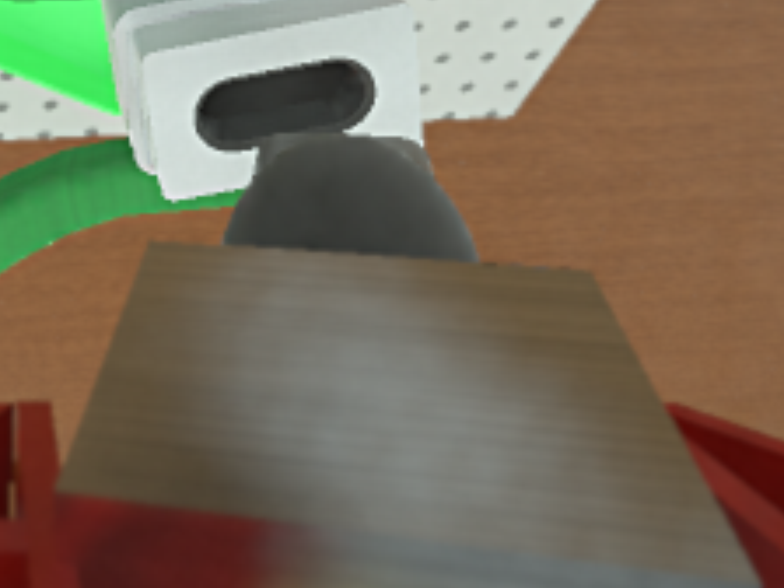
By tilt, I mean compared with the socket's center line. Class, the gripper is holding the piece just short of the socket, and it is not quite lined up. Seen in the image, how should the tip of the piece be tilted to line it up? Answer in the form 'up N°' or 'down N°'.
up 7°
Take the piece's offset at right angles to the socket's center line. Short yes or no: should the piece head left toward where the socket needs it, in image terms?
Yes
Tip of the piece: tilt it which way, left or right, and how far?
17° to the left
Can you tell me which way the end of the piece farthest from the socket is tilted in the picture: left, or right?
Left
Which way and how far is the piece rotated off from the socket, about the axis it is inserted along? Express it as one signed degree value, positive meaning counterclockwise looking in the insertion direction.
-8°
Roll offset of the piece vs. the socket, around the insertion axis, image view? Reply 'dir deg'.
cw 8
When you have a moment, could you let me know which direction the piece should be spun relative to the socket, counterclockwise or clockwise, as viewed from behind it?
Counterclockwise
